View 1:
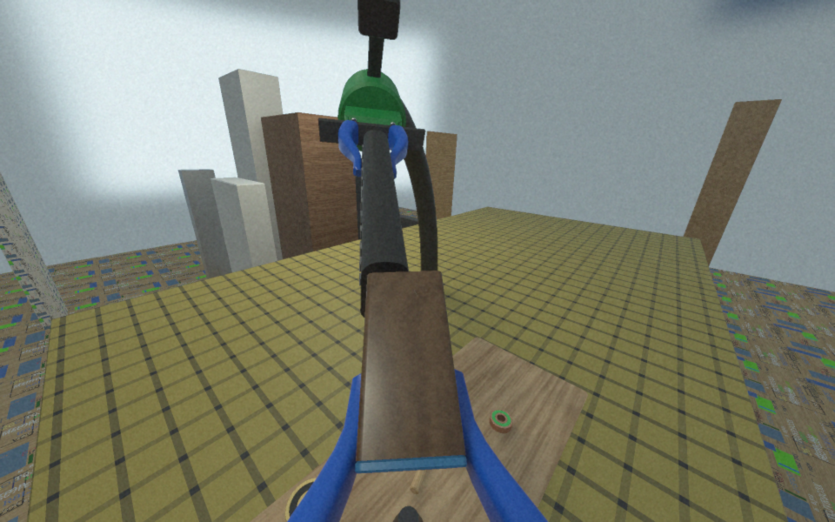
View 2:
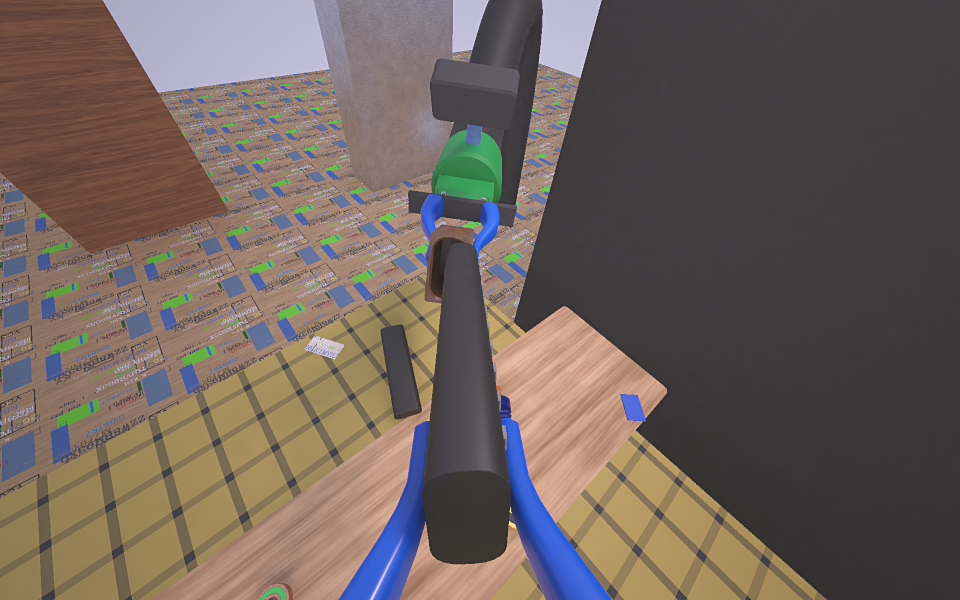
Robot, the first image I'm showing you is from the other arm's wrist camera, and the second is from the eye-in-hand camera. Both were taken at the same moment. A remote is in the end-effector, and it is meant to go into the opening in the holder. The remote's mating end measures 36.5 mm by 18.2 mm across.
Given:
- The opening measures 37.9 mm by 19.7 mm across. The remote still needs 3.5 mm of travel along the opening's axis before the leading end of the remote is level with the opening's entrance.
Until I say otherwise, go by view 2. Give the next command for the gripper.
Tilt the remote's back end 3 deg left and 10 deg toward the top of the picture, pivoting on its tip. Twist it 9 deg clockwise, as seen from its back end. Shift the remote 8.9 mm left. Then guide it straight in.

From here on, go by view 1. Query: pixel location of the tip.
(383, 294)

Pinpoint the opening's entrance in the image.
(405, 302)

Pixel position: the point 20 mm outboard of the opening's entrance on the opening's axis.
(404, 262)

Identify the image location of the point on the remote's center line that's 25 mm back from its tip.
(381, 253)

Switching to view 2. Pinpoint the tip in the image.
(462, 271)

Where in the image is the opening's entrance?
(447, 270)

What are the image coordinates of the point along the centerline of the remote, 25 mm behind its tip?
(462, 290)

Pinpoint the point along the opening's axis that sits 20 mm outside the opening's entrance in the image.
(444, 278)

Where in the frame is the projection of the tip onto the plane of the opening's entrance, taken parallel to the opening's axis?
(462, 270)

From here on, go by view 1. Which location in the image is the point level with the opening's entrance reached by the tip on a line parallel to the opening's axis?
(383, 302)
